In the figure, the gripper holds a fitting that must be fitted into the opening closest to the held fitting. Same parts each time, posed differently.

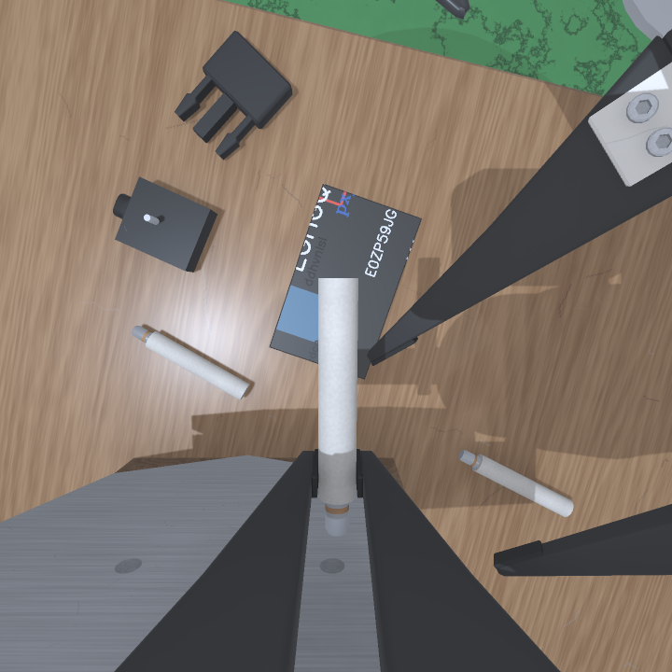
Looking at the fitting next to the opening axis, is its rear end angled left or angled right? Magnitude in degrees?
0°
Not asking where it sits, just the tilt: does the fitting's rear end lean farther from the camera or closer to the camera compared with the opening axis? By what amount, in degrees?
closer, 2°
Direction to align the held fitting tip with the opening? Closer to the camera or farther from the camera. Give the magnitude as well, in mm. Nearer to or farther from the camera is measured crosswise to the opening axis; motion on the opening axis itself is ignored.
0 mm
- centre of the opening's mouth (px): (332, 565)
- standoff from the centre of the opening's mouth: 9 mm

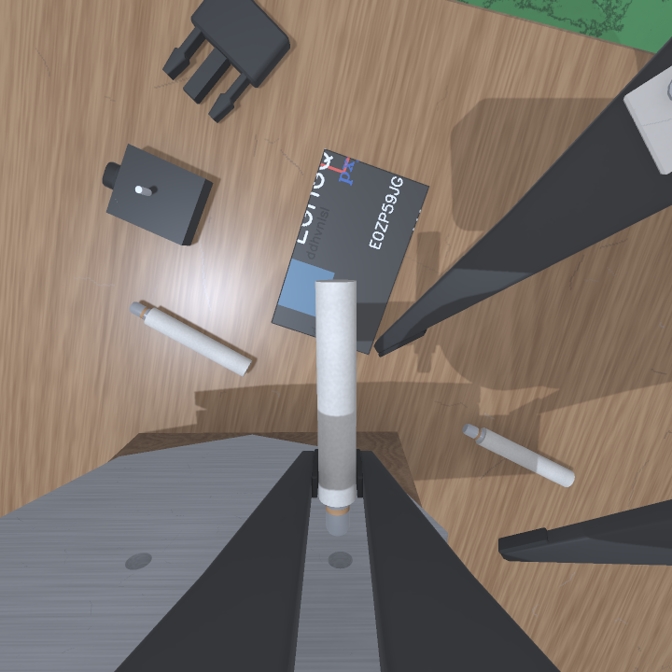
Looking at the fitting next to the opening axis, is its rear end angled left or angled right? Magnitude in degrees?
0°
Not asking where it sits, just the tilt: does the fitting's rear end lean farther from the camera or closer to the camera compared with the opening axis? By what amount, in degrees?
0°
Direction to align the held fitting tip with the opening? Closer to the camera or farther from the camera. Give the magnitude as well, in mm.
closer, 1 mm
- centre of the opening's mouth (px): (340, 559)
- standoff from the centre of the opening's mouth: 8 mm

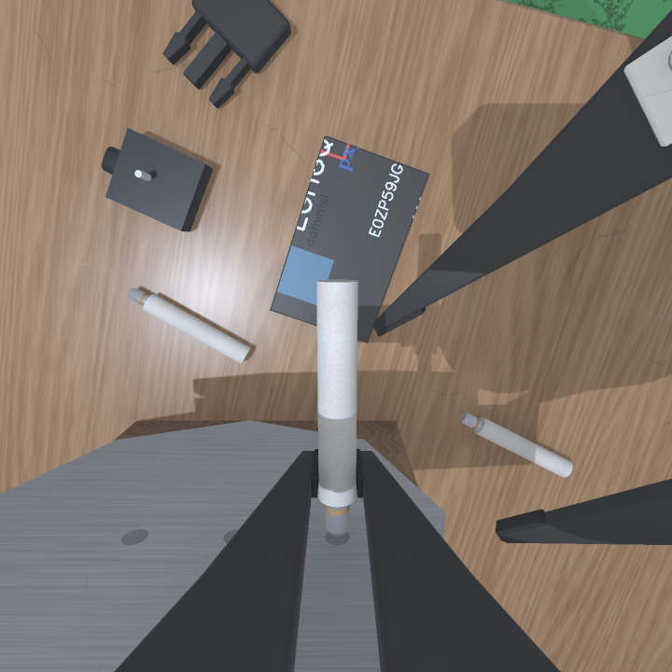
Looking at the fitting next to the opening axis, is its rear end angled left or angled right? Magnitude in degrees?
0°
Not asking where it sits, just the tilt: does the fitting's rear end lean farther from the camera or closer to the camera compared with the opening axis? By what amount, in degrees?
0°
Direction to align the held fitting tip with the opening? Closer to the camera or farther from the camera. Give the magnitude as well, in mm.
0 mm
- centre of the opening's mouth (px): (337, 536)
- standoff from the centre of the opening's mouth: 2 mm

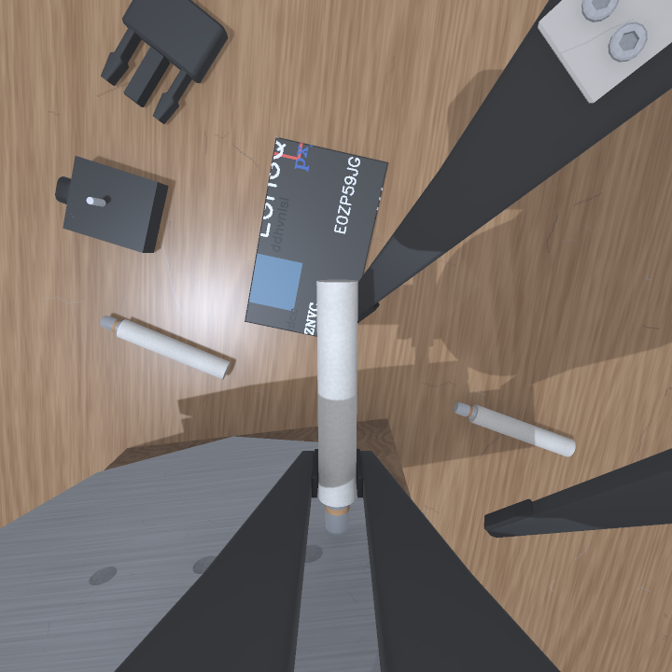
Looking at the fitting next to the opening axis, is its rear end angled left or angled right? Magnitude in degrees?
right, 7°
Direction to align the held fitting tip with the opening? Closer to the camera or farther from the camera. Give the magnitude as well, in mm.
closer, 4 mm
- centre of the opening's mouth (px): (310, 553)
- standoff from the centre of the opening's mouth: 2 mm

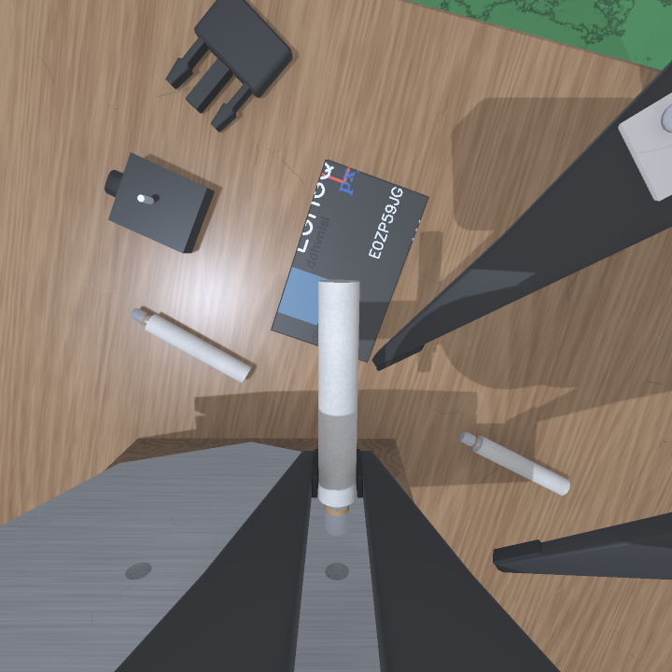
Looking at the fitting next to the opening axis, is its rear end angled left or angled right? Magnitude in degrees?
0°
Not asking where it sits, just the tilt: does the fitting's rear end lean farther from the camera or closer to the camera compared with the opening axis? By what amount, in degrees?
0°
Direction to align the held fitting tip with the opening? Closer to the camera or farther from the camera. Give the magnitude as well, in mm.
0 mm
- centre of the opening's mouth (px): (337, 571)
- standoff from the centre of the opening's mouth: 12 mm
